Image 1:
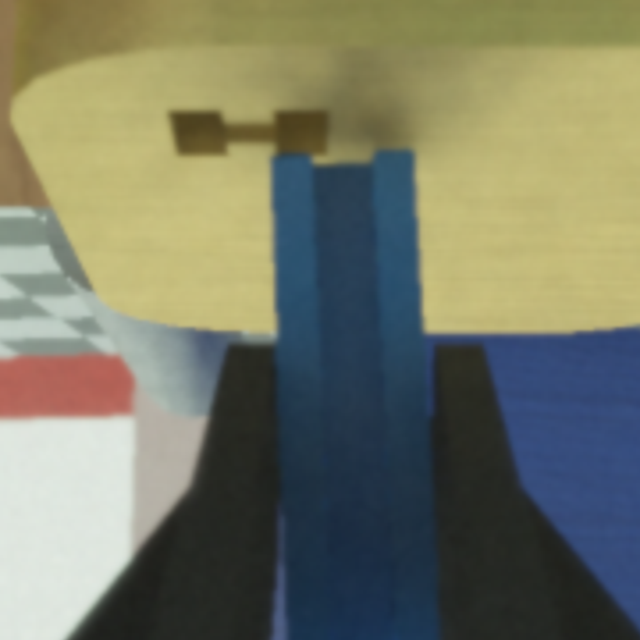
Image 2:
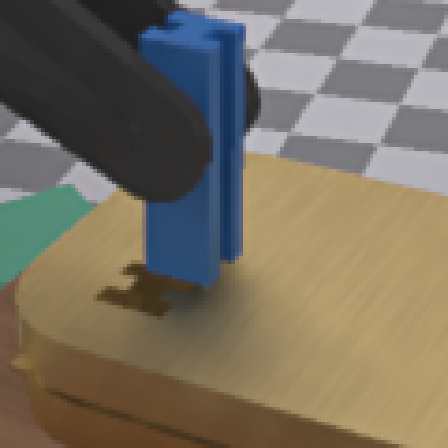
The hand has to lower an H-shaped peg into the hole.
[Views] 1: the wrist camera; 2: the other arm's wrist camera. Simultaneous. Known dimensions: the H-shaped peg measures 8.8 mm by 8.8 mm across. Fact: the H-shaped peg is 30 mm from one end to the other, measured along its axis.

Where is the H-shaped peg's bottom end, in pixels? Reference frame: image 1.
x=342, y=168

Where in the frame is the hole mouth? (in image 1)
x=249, y=134

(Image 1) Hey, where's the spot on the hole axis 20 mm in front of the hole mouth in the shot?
x=245, y=462

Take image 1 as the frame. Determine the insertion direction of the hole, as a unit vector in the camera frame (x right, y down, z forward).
[0.00, -0.97, 0.25]

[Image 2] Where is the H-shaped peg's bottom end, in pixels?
x=194, y=263

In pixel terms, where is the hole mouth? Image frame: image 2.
x=147, y=288

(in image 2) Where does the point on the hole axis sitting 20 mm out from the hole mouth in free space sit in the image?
x=137, y=139

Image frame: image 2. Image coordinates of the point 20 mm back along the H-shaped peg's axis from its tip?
x=193, y=112

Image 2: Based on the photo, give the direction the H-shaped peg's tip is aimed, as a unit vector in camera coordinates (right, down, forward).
[-0.02, 0.86, 0.51]

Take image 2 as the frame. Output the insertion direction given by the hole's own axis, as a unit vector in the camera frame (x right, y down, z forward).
[0.02, 0.84, 0.54]

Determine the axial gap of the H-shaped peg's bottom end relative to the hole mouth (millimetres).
1.2

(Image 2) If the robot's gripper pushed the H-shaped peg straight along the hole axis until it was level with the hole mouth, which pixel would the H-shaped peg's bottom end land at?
x=194, y=272

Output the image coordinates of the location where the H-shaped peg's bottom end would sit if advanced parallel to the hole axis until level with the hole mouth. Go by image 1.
x=342, y=150

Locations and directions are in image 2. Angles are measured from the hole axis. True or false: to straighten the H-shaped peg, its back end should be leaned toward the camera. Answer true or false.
true

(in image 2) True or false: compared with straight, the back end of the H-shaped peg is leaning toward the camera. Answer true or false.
false

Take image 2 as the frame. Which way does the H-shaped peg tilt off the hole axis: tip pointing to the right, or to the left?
left

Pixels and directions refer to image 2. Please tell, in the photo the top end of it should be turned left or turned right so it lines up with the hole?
left

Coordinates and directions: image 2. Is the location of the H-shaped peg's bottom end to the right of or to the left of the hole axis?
right

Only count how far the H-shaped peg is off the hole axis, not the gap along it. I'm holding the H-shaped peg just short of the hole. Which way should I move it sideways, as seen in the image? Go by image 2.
Left.

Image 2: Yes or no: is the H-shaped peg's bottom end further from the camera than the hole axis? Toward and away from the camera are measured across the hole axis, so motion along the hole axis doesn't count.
yes

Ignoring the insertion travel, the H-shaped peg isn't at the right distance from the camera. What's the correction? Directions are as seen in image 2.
Bring it closer to the camera.

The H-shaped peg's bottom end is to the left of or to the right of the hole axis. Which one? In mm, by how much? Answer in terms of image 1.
5.7 mm right

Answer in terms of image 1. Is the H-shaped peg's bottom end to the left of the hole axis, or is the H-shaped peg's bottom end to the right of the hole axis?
right
